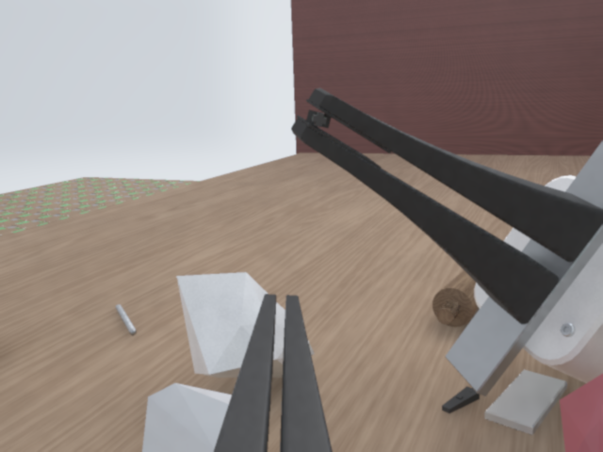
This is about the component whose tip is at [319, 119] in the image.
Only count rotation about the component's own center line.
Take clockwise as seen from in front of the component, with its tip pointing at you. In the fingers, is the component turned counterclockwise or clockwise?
Counterclockwise
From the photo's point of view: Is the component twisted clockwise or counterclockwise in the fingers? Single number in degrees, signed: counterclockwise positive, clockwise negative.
17
